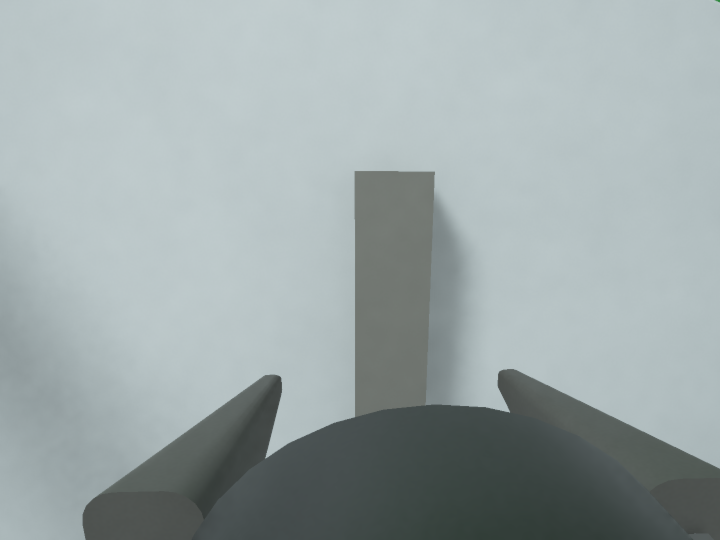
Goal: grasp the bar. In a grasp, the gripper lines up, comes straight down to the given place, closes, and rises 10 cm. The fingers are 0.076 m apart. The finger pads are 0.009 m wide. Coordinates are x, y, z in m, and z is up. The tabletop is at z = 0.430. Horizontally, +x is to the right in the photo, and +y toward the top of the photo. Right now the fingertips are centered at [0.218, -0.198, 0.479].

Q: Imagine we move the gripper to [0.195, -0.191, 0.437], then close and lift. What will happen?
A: A finger hits the bar on the way in.
